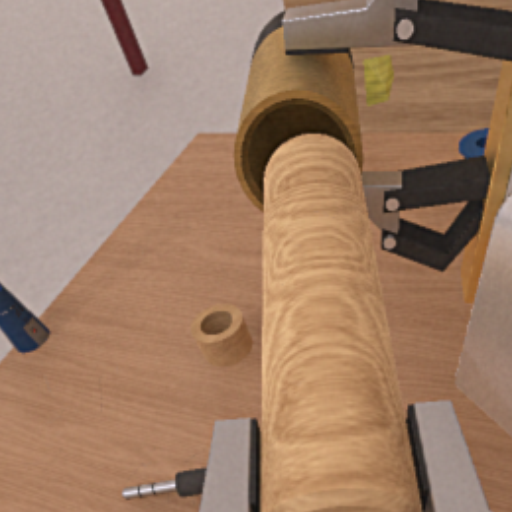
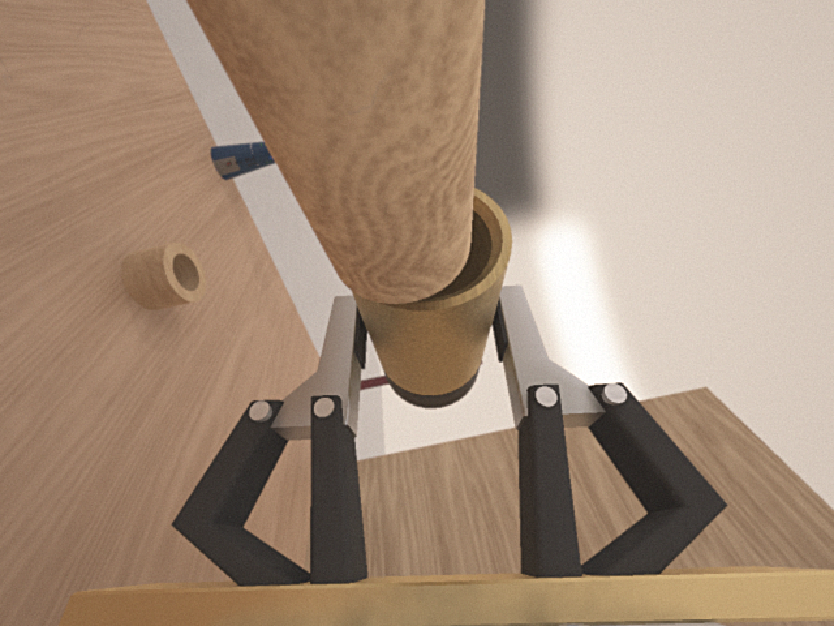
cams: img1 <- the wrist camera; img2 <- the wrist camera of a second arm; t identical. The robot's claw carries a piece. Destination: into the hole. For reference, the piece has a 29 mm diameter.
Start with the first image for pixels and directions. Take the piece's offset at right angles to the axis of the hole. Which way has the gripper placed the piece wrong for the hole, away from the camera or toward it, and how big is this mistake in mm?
Away from the camera, 4.6 mm.
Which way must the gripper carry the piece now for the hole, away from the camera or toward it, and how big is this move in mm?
Toward the camera, 4.6 mm.
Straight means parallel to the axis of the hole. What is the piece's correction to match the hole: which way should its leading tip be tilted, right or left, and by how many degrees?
Right, 3 degrees
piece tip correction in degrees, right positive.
3
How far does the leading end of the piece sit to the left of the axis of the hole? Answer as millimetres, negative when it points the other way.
-4.2
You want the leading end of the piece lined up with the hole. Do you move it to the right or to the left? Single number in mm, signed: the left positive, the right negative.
4.2
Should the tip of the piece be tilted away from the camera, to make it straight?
Yes
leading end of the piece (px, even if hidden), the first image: (312,181)
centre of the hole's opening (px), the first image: (298,163)
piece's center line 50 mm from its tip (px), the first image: (321,290)
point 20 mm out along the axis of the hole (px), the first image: (297,199)
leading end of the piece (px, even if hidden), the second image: (401,248)
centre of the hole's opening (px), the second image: (423,236)
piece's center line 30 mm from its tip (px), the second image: (370,112)
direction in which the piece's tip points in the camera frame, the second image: [0.11, 0.45, 0.88]
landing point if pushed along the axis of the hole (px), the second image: (401,251)
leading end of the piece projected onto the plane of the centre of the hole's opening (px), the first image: (312,179)
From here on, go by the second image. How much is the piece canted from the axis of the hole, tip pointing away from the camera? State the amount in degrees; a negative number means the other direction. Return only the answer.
3
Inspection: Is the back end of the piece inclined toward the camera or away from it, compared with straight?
The back end is inclined 3° toward the camera.
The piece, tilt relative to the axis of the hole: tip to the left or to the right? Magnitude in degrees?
right, 3°
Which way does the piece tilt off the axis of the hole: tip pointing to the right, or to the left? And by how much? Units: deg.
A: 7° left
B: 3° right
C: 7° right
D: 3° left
B
